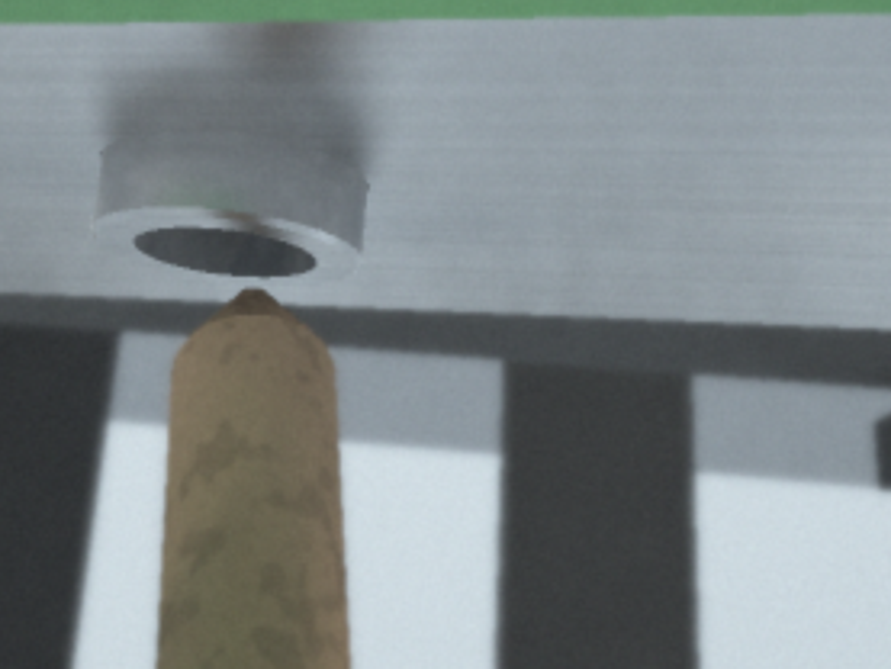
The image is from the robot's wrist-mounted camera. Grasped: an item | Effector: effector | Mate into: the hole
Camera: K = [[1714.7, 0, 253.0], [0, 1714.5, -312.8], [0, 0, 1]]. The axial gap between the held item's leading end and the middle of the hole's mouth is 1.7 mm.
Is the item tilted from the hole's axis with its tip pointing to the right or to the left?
Left

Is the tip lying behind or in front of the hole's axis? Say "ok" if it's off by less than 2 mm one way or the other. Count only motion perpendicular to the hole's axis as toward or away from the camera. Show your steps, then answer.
Tip at (253, 300), hole at (225, 253)
Gap along the axis ≈ 1.7 mm
Pushed straight in, it lands at (256, 273)
Its miss has a component of 16.2 px away from the viewer
Scale that way ≈ 3.76 px/mm
Offset = 16.2 / 3.76 = 4.3 mm
So: Behind

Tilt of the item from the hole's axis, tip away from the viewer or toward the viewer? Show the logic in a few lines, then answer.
If it were straight, the item would be seen about 78° from end-on
It's seen about 46° from end-on
Its tail end leans 78 - 46 = 32° toward the viewer, so its tip points away from the viewer
So: Away

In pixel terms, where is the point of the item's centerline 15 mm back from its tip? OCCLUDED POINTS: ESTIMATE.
(253, 501)

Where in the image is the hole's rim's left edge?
(133, 242)

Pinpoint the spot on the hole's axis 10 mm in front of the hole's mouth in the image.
(205, 423)

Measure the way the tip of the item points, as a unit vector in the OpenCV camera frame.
[0.00, -0.44, 0.90]
